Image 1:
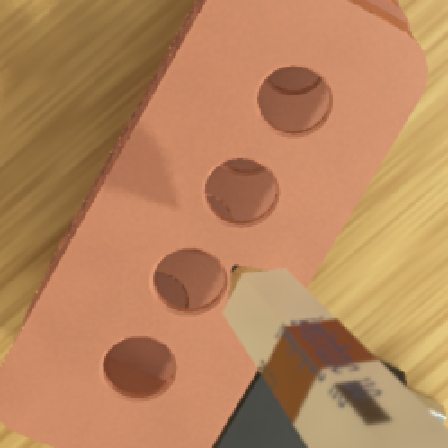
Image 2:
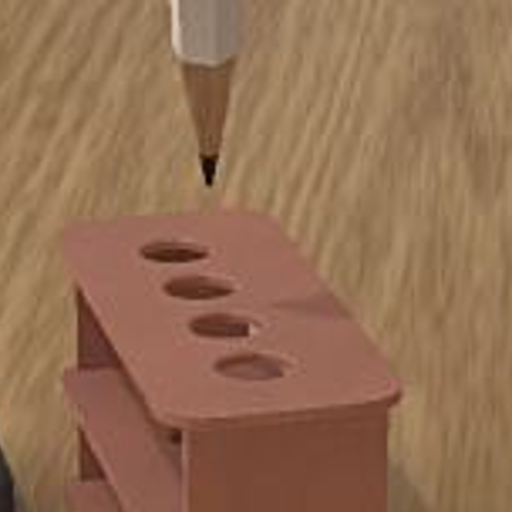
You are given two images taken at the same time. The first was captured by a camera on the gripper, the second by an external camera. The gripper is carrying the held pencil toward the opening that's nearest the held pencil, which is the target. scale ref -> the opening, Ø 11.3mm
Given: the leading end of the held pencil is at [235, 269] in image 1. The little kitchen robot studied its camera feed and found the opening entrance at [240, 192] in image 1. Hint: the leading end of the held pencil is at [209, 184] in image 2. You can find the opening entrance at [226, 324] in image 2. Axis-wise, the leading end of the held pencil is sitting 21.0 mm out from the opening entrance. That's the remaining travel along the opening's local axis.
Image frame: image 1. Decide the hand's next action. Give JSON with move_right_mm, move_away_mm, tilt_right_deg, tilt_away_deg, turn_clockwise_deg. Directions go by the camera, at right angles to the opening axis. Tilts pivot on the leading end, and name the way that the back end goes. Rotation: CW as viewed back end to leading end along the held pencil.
{"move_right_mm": -0.4, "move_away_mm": -3.7, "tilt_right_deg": -10, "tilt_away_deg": 14, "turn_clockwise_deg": 0}
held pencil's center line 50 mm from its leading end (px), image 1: [313, 365]
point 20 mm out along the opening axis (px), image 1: [235, 242]
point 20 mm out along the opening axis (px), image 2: [226, 196]
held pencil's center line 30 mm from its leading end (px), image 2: [206, 8]
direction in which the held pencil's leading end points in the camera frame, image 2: [0.07, 0.69, 0.72]
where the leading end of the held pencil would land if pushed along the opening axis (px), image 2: [209, 318]
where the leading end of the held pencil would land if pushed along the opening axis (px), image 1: [240, 214]
